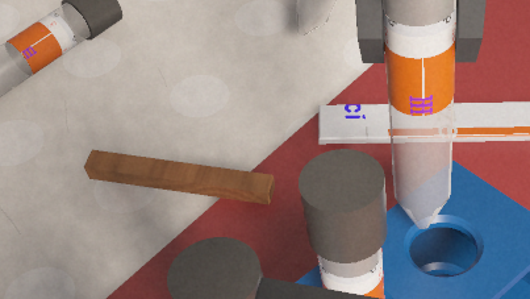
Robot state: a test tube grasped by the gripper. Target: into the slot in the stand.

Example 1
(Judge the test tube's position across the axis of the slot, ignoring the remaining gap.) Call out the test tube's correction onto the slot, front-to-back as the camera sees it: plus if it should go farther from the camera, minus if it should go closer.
-3.8 mm

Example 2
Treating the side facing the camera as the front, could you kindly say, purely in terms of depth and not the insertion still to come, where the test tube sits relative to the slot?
Behind it

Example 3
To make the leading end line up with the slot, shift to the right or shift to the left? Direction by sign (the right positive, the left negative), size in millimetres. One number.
5.4

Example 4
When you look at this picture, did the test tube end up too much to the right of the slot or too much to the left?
left

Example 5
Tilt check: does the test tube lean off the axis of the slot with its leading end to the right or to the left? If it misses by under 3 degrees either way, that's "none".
none

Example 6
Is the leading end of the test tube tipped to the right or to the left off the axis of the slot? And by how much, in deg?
Right, 1 degree
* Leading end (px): (422, 224)
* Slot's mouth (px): (443, 244)
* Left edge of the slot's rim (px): (409, 243)
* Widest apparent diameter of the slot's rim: 69 px
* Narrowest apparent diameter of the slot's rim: 53 px
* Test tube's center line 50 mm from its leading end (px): (420, 56)
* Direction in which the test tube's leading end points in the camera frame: [0.08, 0.55, 0.83]
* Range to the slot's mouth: 18.9 cm
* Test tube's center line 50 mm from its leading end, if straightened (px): (426, 56)
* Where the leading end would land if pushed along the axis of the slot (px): (422, 232)
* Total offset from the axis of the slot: 6.6 mm
